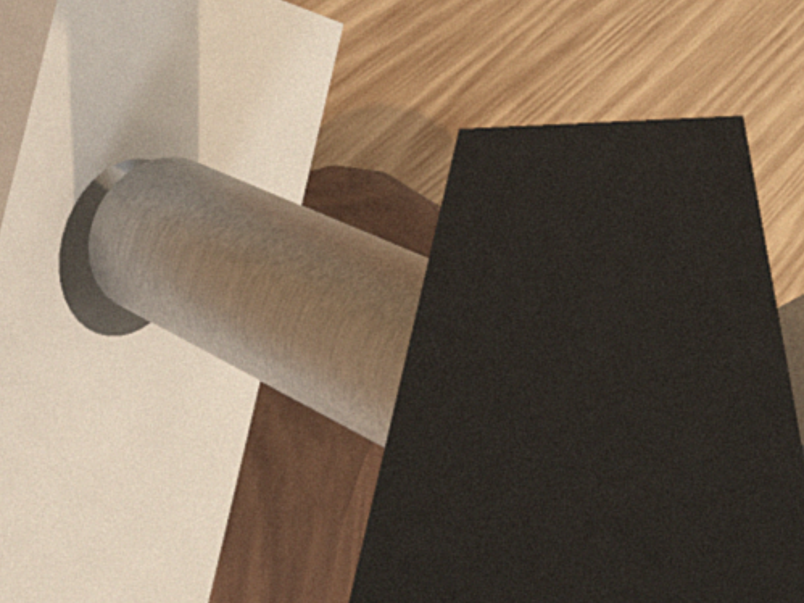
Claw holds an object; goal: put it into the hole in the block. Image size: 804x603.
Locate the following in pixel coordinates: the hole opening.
(129, 247)
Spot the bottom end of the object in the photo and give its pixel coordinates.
(162, 235)
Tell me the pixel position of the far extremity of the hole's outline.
(189, 261)
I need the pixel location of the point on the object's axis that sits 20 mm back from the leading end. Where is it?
(276, 289)
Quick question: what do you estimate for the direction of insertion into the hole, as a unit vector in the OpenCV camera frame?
[-0.88, -0.15, 0.46]
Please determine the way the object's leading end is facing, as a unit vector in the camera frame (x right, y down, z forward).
[-0.73, -0.23, 0.64]
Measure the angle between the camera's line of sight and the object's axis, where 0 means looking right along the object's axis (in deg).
36
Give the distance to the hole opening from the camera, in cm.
19.6 cm
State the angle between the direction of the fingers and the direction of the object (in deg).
45
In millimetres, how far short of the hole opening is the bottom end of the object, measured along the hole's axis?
4.3 mm
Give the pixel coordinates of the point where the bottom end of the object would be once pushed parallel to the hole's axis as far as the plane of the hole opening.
(131, 227)
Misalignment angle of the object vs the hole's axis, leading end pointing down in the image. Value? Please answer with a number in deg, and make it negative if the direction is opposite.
-7
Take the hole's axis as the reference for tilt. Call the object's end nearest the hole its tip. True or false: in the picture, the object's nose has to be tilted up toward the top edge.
False
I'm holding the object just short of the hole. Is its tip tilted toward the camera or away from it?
Away from the camera.
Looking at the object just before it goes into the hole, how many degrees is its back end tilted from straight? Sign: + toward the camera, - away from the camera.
+12°
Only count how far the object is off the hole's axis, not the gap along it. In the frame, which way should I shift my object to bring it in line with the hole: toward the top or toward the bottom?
bottom
